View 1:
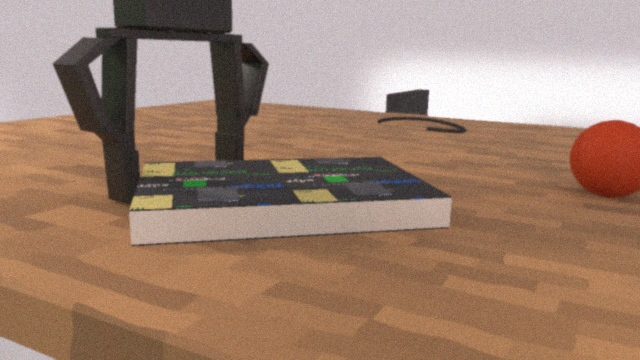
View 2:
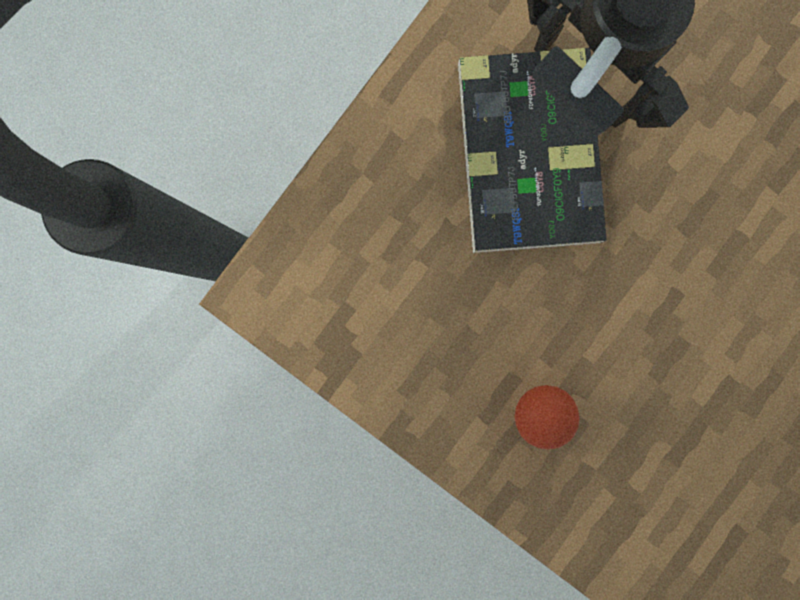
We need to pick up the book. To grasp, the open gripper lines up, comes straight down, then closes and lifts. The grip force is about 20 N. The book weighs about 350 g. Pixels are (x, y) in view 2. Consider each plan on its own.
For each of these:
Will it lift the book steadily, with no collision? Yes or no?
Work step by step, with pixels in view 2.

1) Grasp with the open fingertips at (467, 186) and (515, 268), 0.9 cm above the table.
Way in: a finger hits the book at (469, 183).
Answer: No

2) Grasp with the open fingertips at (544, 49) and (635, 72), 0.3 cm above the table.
Way in: a finger hits the book at (539, 53).
Answer: No
